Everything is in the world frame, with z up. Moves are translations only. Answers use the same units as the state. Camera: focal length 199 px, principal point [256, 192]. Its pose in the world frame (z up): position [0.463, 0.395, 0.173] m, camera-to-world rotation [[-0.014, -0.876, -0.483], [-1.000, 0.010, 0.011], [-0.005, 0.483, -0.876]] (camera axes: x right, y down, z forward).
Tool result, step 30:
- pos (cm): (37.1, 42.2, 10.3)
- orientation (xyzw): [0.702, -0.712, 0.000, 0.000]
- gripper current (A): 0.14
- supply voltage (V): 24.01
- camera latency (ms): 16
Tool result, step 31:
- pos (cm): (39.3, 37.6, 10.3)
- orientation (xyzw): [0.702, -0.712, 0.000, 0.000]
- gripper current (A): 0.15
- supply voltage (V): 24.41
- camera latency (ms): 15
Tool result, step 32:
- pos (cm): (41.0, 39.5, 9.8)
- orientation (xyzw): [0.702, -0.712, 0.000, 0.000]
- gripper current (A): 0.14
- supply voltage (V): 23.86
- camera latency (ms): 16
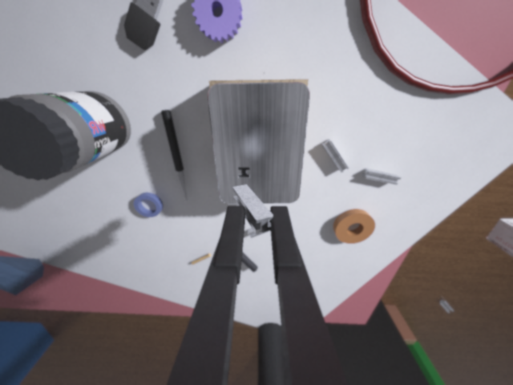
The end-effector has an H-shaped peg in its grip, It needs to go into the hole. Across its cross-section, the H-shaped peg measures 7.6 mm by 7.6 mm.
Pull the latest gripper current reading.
0.14 A
